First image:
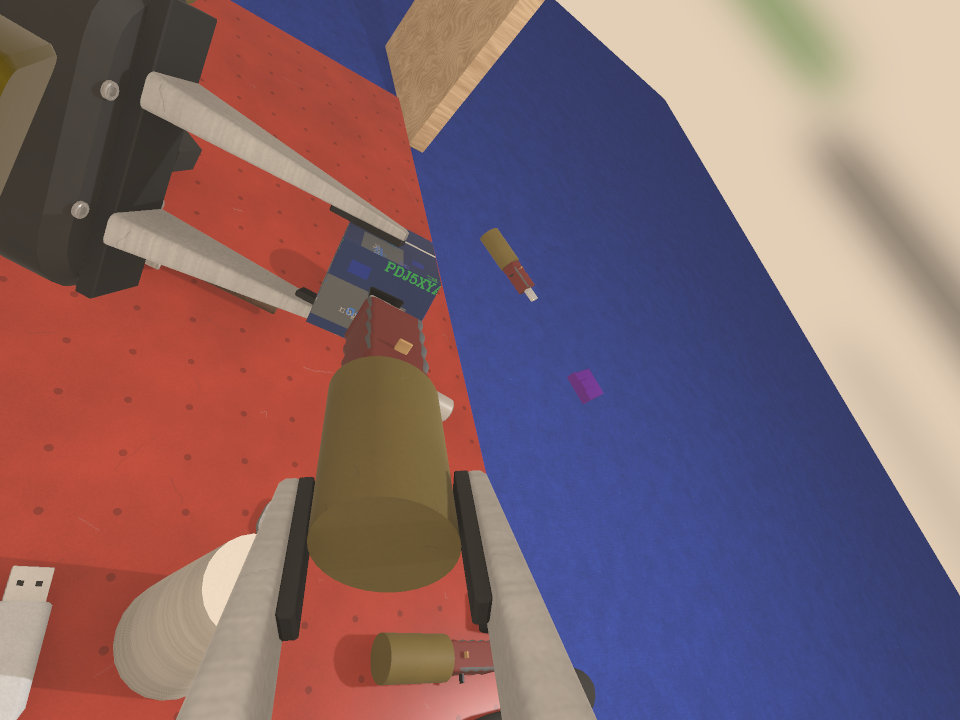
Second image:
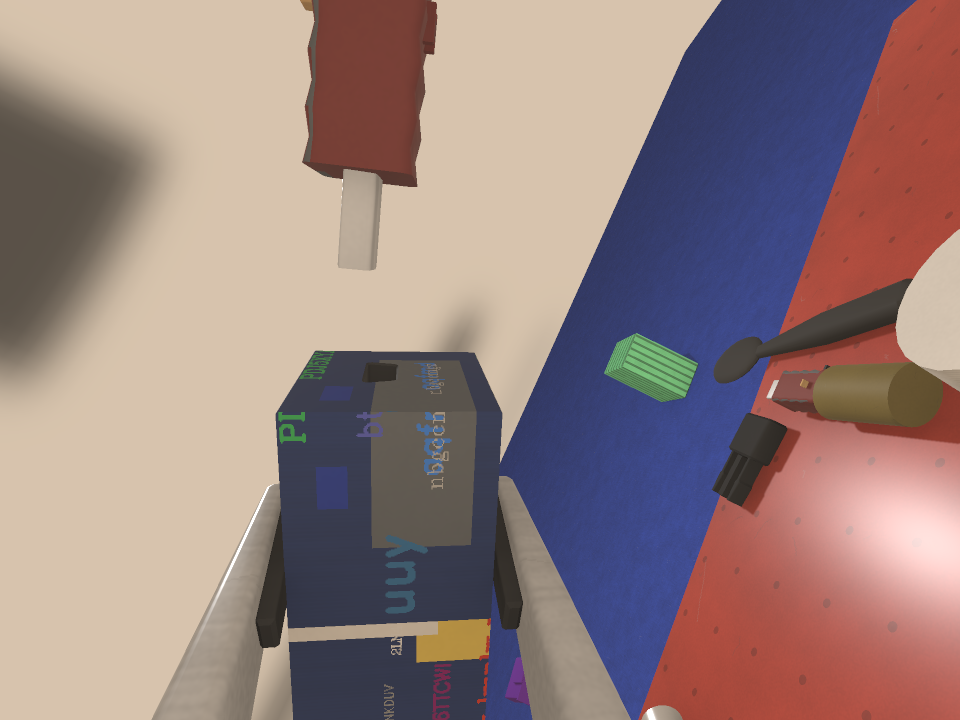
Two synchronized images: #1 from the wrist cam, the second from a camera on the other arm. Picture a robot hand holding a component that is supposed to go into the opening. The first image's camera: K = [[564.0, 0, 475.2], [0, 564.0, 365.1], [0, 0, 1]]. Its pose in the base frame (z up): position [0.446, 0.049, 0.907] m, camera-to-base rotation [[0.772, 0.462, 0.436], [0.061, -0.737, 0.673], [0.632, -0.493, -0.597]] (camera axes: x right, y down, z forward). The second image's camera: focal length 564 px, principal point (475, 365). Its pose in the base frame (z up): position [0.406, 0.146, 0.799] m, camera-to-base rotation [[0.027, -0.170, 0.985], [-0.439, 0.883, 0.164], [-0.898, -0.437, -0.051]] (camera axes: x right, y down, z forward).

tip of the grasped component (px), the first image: (383, 308)
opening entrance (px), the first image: (384, 301)
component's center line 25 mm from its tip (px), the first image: (384, 359)
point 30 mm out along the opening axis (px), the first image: (380, 344)
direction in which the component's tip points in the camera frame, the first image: [-0.14, -0.52, 0.84]
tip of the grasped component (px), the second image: (358, 268)
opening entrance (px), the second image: (381, 371)
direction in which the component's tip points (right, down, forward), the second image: [-0.11, 0.98, 0.19]
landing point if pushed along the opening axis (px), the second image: (359, 373)
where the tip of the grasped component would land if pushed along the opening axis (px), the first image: (385, 290)

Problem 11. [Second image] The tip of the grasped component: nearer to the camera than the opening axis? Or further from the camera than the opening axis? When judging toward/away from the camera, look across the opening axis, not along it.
nearer

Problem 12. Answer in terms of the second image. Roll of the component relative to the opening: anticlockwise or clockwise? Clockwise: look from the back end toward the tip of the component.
clockwise

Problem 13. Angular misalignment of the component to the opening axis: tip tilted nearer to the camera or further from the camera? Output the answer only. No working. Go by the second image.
nearer

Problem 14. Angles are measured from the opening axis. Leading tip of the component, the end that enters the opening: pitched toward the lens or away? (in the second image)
Toward the lens
